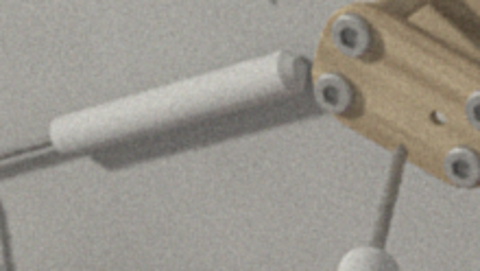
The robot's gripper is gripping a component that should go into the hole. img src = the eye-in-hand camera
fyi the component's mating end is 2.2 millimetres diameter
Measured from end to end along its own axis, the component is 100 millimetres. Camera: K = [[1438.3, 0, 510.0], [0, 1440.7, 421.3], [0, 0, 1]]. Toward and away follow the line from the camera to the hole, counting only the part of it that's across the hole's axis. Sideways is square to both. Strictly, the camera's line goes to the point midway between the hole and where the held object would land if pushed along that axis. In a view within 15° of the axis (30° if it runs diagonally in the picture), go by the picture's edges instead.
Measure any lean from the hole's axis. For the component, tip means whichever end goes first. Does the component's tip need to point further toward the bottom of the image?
Yes
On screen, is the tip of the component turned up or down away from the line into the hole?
up
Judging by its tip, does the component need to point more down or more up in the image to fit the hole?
down
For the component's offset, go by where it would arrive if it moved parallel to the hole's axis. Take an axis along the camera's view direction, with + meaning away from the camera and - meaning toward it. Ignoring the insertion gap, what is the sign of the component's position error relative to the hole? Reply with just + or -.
+
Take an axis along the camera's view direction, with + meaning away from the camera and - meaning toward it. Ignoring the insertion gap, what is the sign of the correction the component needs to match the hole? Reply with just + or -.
-
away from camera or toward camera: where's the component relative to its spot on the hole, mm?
away from camera, 0.9 mm
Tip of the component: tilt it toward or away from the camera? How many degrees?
Toward, 13.8°
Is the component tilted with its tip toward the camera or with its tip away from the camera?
It's tilted 13.8° with its tip away from the camera.
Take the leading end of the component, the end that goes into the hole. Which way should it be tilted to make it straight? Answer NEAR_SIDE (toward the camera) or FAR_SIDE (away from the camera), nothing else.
NEAR_SIDE
